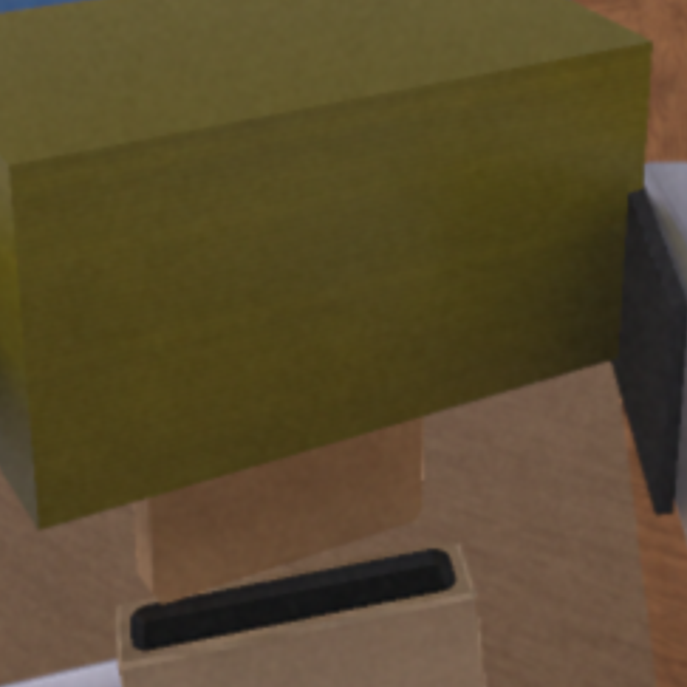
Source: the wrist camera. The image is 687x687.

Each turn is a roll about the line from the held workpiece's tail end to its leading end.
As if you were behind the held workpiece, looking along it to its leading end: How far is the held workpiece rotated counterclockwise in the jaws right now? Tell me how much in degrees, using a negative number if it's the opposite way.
+27

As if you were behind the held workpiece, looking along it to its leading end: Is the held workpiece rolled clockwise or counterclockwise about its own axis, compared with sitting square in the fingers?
counterclockwise

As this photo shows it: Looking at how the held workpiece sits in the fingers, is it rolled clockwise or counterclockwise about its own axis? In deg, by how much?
27 degrees counterclockwise

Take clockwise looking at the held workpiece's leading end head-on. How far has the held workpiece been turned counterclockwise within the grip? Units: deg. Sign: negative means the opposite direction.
-27
